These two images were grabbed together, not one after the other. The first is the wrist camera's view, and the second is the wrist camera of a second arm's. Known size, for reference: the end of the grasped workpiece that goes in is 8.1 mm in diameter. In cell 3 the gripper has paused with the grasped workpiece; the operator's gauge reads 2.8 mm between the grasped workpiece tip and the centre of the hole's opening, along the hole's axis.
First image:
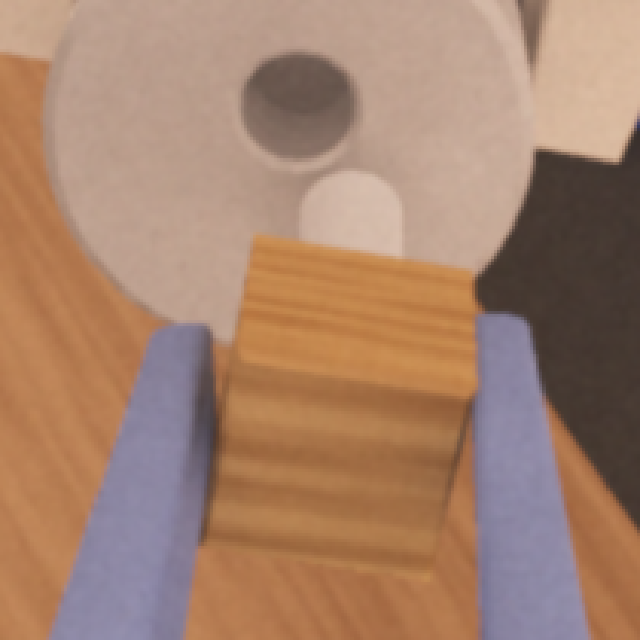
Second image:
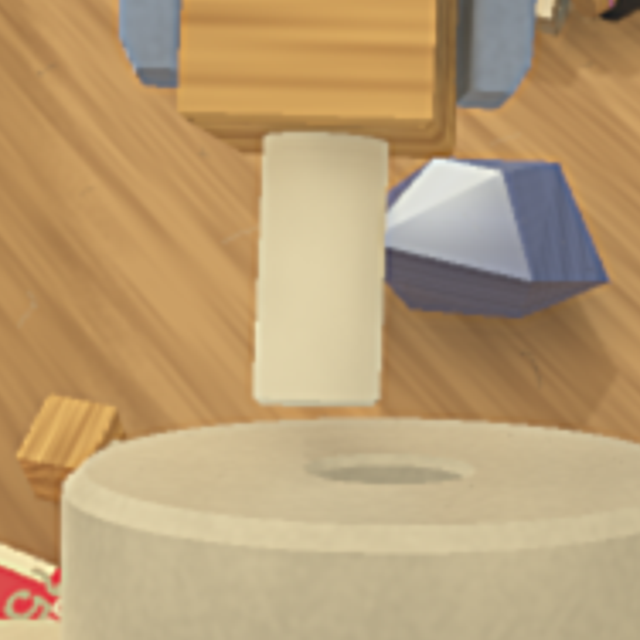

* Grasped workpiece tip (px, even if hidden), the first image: (351, 213)
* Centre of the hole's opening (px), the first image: (297, 110)
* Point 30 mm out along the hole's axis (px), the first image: (275, 287)
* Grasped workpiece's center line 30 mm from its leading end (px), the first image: (336, 454)
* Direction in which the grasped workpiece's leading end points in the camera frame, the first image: [-0.03, -0.35, 0.94]
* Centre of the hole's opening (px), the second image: (389, 468)
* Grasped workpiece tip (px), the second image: (316, 404)
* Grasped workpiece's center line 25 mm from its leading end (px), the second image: (331, 25)
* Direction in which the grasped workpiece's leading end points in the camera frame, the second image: [-0.03, 1.00, -0.05]
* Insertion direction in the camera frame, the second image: [-0.04, 1.00, 0.05]
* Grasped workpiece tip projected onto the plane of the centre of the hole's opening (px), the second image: (315, 447)
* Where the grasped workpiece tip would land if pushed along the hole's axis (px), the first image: (352, 198)
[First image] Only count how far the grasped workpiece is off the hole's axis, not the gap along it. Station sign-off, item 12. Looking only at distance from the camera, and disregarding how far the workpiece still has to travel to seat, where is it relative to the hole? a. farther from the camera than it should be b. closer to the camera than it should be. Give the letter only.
a
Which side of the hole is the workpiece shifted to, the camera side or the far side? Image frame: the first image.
The far side, 7.1 mm.
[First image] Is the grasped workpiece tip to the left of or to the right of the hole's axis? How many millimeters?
Right, 5.0 mm
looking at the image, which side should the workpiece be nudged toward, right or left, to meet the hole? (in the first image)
left
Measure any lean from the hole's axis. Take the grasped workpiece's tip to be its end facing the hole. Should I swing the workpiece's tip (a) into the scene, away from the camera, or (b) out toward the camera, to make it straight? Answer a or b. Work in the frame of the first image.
a
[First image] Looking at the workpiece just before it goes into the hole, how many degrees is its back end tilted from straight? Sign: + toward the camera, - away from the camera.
-6°
